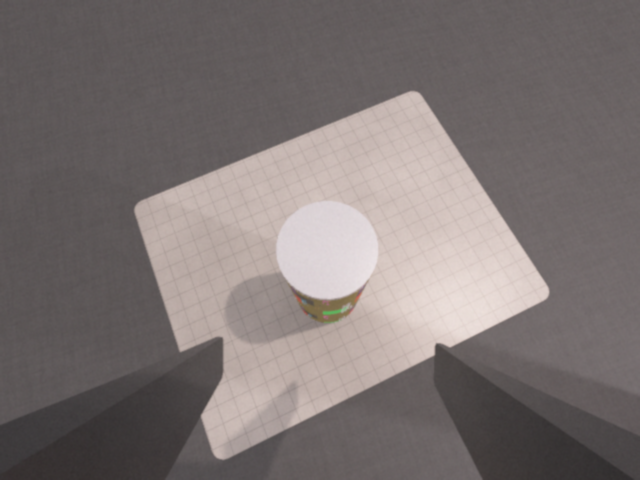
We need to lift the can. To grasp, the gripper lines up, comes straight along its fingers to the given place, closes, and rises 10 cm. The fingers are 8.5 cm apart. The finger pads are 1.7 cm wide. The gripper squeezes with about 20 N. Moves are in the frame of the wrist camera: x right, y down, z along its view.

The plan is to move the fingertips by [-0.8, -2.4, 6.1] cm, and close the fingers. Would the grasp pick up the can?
Yes

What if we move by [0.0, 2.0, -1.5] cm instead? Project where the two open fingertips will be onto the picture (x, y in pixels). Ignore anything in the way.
[212, 423] and [446, 431]

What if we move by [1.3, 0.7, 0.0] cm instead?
[256, 374] and [467, 381]

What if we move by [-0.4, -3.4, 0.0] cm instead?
[213, 272] and [424, 277]

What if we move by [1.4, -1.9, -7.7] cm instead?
[193, 384] and [633, 399]

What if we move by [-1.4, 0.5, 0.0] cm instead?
[189, 369] and [399, 376]

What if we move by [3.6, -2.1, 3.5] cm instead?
[312, 293] and [484, 297]

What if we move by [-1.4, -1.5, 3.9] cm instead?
[215, 302] and [382, 306]

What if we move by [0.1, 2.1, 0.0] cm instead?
[225, 408] and [436, 415]
